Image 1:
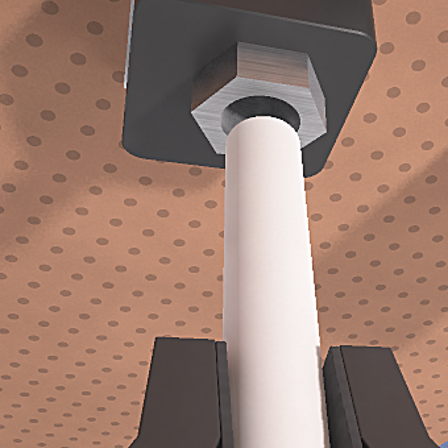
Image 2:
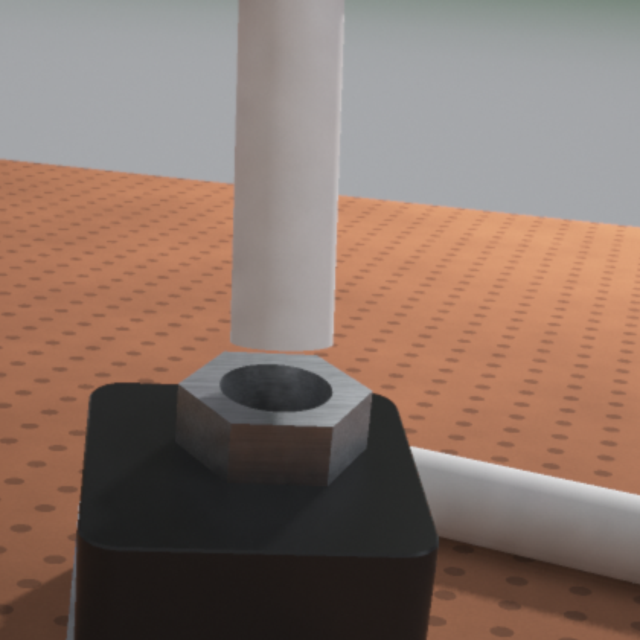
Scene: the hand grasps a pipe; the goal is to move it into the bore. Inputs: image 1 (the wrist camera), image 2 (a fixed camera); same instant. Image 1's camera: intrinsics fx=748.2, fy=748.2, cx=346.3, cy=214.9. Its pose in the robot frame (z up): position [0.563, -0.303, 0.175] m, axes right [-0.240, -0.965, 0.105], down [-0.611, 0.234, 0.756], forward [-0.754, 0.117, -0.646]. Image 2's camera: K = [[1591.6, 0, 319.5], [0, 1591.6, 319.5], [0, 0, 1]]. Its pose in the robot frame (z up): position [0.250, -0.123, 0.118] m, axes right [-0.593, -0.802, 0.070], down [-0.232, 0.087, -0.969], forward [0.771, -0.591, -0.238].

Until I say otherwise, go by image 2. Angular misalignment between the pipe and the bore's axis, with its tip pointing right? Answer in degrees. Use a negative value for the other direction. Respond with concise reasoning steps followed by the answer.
Tip at [281, 342]
50 mm back along its center line: [291, 26]
If it were straight, that would be at [307, 34]
The difference has a component of 17.0 px left
At about 6.55 px/mm, that's 17.0 / 6.55 = 2.6 mm
Its back end leans asin(2.6 / 50) = 3° that way, so its tip points right
Answer: 3
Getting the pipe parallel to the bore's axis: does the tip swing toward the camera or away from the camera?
away
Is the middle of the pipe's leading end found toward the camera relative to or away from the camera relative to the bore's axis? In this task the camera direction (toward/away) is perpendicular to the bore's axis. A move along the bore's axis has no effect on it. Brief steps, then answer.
Image 2: tip at [281, 342], bore at [276, 387]
Image 1: tip at [263, 146], bore at [260, 122]
Let g be the gap along the axis, d the offset away from image 2's camera, and s the offset to the right in image 2
s ≈ 0.3 mm
In image 2 it looks 7.3 mm out along the axis: 0.91 g + 0.42 d = 7.3
In image 1 it looks 5.3 mm out along the axis: 0.77 g - 0.61 d + 0.19 s = 5.3
Solving: g = 7.6 mm, d = 1.0 mm
Answer: away
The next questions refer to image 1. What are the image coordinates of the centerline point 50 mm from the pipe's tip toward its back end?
[270, 323]
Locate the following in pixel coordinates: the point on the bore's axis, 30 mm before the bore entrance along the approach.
[260, 234]
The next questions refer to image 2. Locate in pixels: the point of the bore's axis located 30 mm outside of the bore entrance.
[290, 212]
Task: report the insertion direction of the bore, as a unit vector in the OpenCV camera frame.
[-0.08, 0.92, 0.38]
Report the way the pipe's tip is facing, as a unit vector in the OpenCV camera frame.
[-0.03, 0.99, 0.15]
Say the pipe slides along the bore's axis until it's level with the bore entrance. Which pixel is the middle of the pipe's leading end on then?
[278, 385]
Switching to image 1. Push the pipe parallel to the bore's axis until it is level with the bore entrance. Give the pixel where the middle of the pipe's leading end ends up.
[263, 120]
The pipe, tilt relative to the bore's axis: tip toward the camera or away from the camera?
away
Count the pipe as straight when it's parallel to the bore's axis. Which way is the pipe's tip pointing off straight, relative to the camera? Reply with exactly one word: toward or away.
away
